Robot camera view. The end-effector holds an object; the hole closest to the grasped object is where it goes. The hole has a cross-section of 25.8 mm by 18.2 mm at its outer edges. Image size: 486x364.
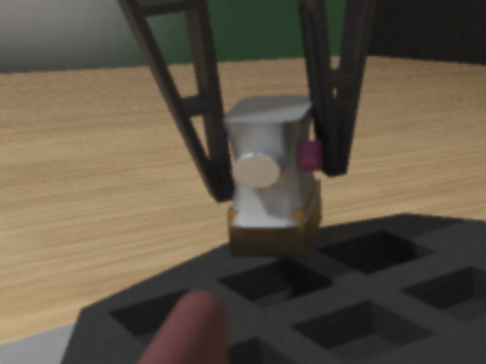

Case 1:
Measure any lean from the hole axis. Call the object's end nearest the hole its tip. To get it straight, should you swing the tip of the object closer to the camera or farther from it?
closer

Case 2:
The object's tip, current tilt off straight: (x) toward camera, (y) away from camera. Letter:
y

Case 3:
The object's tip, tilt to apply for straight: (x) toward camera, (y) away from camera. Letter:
x

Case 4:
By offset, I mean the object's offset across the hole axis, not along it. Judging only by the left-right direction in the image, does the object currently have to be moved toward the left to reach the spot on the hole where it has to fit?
Yes

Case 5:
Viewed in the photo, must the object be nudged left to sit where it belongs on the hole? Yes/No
Yes

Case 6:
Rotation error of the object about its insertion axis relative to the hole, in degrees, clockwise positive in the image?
+35

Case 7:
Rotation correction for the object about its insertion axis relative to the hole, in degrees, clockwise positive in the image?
-35

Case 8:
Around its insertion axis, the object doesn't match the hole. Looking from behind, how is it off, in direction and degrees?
Clockwise by 35°

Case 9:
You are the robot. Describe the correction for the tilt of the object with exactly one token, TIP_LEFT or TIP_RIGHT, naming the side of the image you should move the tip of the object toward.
TIP_RIGHT

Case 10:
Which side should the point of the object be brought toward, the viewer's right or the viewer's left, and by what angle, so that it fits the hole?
The viewer's right, 6°

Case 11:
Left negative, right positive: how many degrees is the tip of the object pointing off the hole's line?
-6°

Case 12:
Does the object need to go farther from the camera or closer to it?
Closer to the camera, by 4 mm.

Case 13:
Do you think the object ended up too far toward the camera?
No

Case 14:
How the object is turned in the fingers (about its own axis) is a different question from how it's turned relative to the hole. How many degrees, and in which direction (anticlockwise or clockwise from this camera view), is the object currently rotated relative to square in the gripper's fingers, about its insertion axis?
29°, clockwise

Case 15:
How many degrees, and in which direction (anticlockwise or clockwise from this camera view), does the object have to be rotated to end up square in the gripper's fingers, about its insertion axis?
29°, anticlockwise
